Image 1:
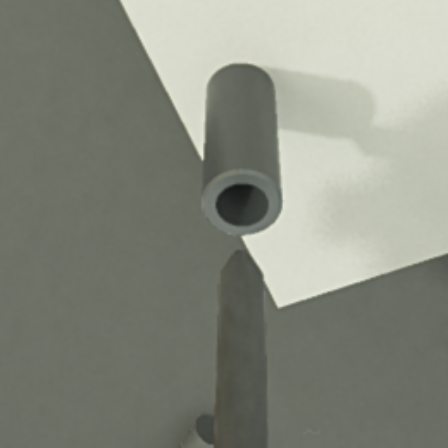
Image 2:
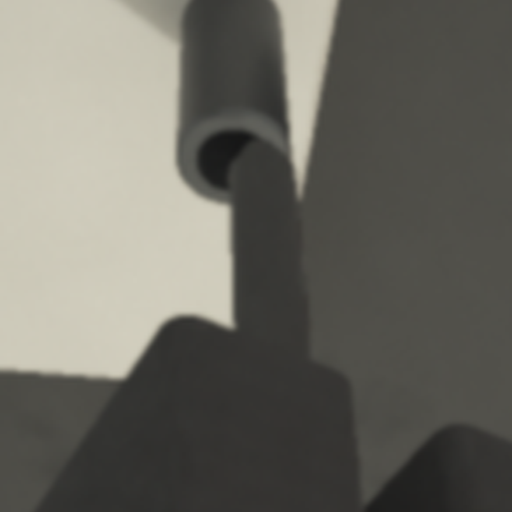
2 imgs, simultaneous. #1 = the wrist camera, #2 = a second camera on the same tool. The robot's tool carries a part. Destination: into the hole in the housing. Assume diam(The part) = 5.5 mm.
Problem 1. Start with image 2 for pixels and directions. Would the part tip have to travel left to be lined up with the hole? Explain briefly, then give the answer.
Leading end at [261, 152], hole at [233, 160]
Gap along the axis ≈ 4.1 mm
Pushed straight in, it lands at [260, 124]
Its miss has a component of 27.1 px right
Scale that way ≈ 11.52 px/mm
Offset = 27.1 / 11.52 = 2.4 mm
Answer: yes
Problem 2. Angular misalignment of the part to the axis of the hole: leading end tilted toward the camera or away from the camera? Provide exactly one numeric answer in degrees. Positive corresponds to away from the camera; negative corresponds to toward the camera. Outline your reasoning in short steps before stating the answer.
If it were straight, the part would be seen about 34° from end-on
It's seen about 35° from end-on
Its rear end leans 35 - 34 = 1° away from the camera, so its leading end points toward the camera
Answer: -1
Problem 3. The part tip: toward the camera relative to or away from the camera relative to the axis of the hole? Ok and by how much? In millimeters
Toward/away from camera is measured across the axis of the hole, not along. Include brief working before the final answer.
Image 2: leading end at [261, 152], hole at [233, 160]
Image 1: leading end at [241, 257], hole at [242, 205]
Let g be the gap along the axis, d the offset away from image 2's camera, and s the offset to the right in image 2
s ≈ 2.4 mm
In image 2 it looks -0.7 mm out along the axis: 0.57 g + 0.82 d - 0.02 s = -0.7
In image 1 it looks 6.0 mm out along the axis: 0.66 g - 0.65 d + 0.38 s = 6.0
Solving: g = 4.1 mm, d = -3.7 mm
Answer: toward, 3.7 mm
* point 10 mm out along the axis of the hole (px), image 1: [243, 266]
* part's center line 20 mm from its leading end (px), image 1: [241, 403]
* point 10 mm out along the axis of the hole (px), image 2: [235, 231]
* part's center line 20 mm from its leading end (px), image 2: [270, 313]
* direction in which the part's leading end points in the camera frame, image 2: [-0.04, -0.68, 0.73]
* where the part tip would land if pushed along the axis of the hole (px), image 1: [241, 233]
